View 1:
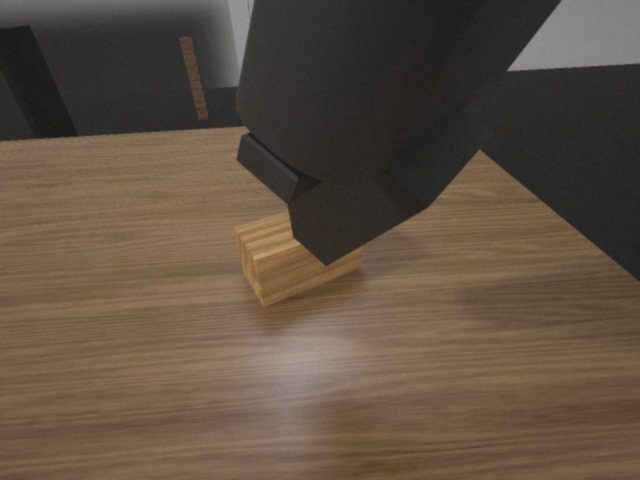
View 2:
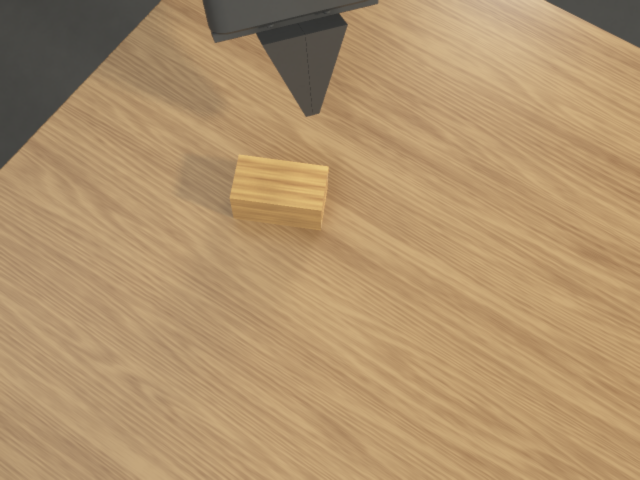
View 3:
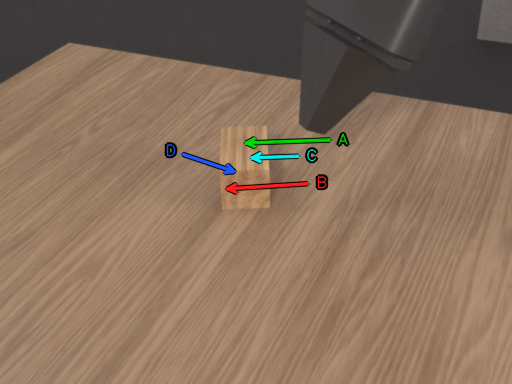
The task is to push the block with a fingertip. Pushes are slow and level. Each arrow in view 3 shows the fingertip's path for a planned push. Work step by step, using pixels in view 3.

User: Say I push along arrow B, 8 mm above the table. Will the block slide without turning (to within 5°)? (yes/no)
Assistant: Center of mass: (244, 166)
Path: (307, 183) to (228, 188)
Looking along the push, its line passes 16 mm left of the center of mass.
Pushing on the left turns it clockwise.
Answer: no
